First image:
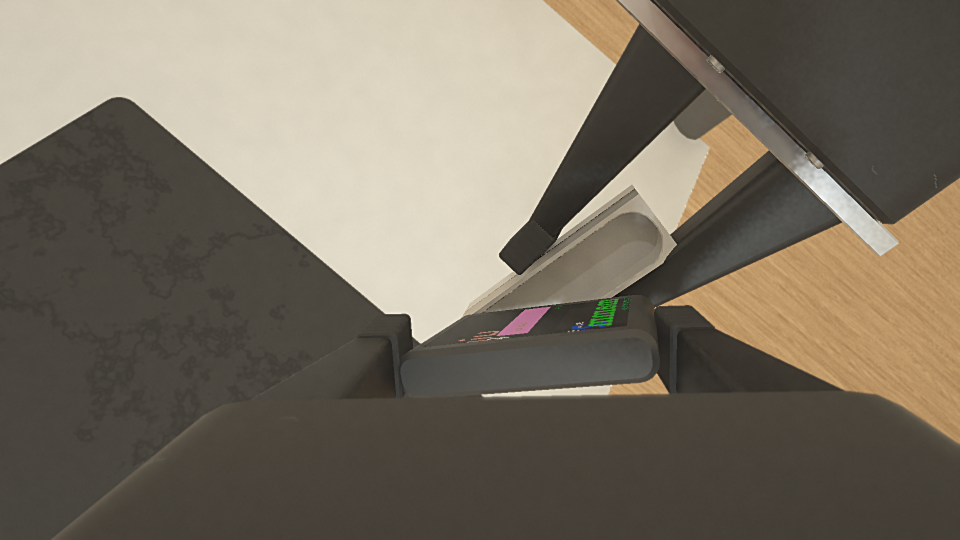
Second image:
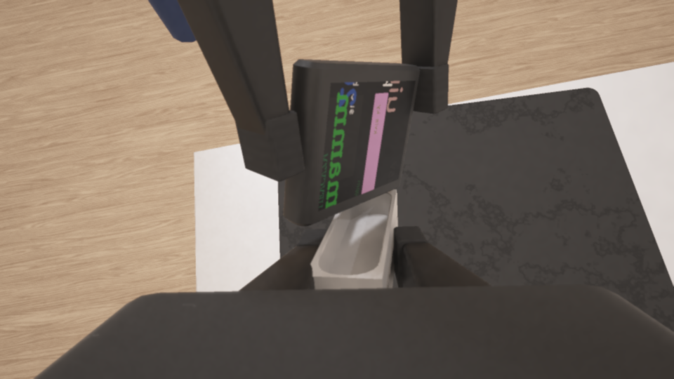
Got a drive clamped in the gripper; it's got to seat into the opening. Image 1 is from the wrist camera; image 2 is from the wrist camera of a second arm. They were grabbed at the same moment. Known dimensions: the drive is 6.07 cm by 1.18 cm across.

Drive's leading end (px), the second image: (348, 200)

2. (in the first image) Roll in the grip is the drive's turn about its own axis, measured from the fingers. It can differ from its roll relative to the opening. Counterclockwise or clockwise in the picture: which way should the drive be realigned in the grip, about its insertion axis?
clockwise

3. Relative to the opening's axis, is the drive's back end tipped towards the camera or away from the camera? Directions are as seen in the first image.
Towards

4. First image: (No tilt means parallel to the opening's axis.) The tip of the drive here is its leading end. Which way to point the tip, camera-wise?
Toward the camera.

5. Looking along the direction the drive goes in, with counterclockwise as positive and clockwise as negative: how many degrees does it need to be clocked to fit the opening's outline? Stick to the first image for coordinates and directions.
27°

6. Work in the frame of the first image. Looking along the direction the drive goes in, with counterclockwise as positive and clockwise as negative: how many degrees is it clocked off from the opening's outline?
-27°
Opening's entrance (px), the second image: (360, 223)
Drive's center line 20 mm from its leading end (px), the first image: (540, 338)
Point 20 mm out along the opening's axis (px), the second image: (357, 168)

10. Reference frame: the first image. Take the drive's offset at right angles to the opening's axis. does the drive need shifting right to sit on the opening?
yes

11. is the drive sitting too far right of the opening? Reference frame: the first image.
no
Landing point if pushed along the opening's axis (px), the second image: (349, 214)

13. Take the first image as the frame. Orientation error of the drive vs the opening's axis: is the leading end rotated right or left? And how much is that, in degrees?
7 degrees right

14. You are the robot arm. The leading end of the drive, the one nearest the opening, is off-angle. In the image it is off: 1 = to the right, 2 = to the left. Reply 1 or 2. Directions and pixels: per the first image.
1

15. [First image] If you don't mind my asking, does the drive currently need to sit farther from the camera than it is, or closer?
closer
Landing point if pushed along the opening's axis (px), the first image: (553, 317)
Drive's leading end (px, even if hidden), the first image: (552, 323)
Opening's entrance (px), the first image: (563, 289)
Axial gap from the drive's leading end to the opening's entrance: 5.2 mm
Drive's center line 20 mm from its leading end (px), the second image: (355, 148)

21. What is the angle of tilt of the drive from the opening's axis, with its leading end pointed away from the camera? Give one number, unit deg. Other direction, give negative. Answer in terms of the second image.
2

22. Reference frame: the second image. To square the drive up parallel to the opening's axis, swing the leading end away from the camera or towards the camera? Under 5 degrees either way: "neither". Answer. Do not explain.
neither

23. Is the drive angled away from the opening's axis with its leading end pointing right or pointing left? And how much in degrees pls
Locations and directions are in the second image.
11 degrees left

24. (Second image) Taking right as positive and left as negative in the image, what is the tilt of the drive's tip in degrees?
-11°
